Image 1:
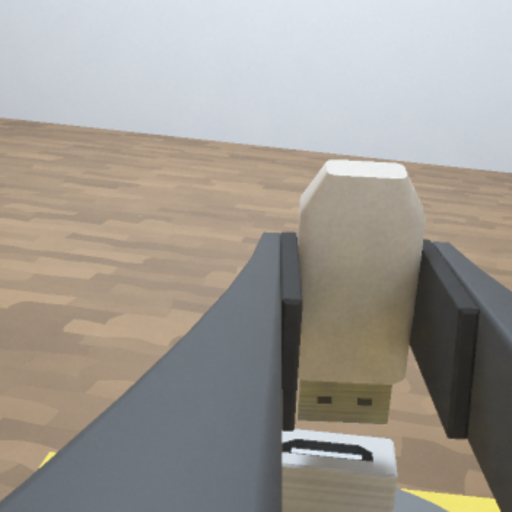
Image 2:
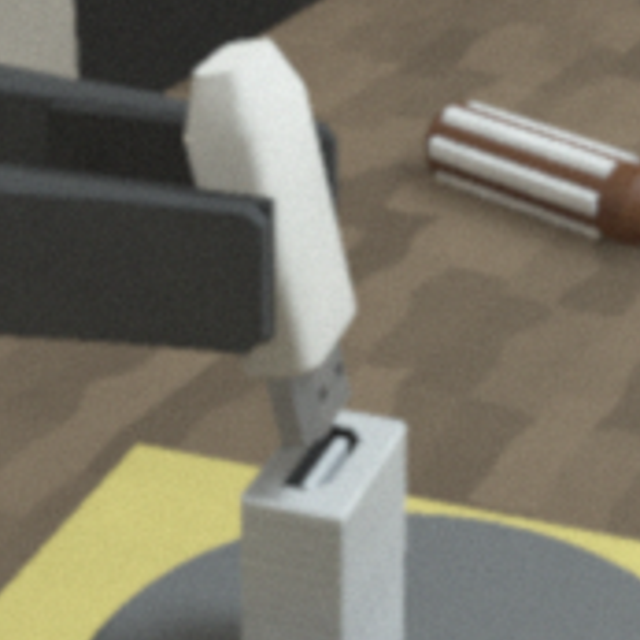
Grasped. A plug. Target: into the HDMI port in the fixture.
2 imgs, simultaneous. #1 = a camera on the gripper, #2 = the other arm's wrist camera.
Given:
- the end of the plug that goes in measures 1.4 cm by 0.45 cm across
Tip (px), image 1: [341, 414]
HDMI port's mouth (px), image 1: [327, 449]
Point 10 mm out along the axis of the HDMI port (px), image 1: [332, 389]
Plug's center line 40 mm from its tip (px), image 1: [364, 181]
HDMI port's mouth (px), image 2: [325, 457]
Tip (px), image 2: [320, 417]
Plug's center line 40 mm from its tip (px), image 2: [237, 74]
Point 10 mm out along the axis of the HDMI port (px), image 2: [325, 378]
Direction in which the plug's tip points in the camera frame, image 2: [0.21, 0.93, 0.29]
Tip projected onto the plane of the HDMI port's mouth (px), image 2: [320, 465]
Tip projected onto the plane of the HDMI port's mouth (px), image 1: [338, 450]

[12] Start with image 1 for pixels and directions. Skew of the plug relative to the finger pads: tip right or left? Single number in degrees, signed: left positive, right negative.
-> -0.1

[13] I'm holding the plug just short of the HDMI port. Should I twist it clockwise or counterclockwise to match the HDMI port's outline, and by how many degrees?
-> Clockwise, 4.3 degrees.

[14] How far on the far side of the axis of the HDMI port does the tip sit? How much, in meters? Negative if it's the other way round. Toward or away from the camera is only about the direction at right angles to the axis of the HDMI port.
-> 0.0002

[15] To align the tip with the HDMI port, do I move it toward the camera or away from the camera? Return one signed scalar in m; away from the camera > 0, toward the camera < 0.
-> -0.0002

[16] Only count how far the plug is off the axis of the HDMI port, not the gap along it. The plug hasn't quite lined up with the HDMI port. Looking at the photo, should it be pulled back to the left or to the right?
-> It should be pulled back to the left.

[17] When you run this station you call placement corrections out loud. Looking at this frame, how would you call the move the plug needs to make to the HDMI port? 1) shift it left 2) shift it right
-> 1

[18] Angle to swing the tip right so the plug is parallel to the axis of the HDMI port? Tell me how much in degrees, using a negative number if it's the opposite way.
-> 0.0

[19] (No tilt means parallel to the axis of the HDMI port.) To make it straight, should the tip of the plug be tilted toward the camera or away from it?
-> The tip should be tilted 13.5° toward the camera.

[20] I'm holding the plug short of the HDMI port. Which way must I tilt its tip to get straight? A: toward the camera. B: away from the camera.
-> A

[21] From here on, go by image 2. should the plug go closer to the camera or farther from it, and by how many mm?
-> farther from the camera, 1.7 mm

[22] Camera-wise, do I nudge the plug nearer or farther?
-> farther
